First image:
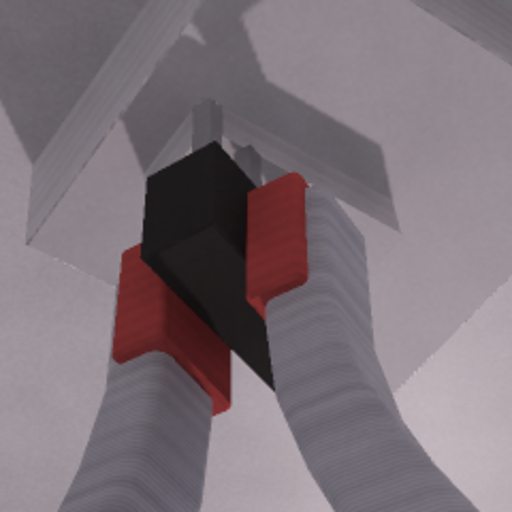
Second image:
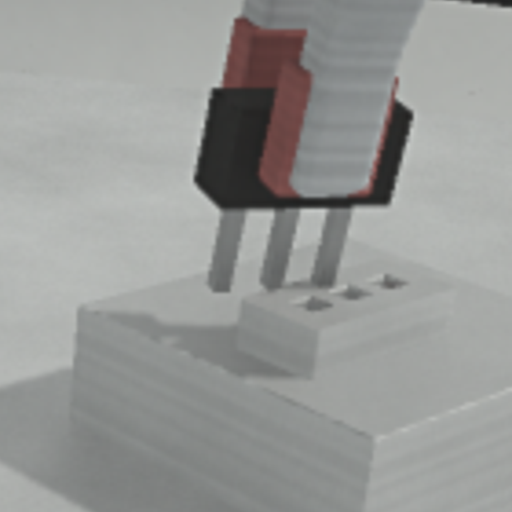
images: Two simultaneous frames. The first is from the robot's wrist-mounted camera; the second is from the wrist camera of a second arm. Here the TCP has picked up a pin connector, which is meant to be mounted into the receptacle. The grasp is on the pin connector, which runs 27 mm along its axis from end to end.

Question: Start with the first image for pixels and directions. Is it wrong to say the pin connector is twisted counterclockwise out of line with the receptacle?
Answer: Yes
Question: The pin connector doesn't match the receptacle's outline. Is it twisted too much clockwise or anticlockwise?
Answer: clockwise
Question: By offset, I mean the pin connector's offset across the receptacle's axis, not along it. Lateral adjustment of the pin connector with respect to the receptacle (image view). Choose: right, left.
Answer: Right
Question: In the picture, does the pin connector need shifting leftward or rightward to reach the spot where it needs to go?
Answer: It needs shifting rightward.
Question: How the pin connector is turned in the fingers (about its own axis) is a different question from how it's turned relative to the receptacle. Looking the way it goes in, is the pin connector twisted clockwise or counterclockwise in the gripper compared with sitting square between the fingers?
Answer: It's twisted counterclockwise in the gripper.
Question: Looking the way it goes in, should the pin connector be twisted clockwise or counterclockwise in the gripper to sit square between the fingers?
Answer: It should be twisted clockwise in the gripper.
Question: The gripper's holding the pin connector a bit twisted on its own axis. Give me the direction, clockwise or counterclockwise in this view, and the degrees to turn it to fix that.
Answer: Clockwise, 3°
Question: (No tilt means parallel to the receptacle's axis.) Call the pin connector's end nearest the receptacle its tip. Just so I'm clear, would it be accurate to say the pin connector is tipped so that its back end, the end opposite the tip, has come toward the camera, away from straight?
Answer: No
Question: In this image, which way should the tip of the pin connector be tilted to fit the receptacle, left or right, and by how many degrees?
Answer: Left, 5 degrees
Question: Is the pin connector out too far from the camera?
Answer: No
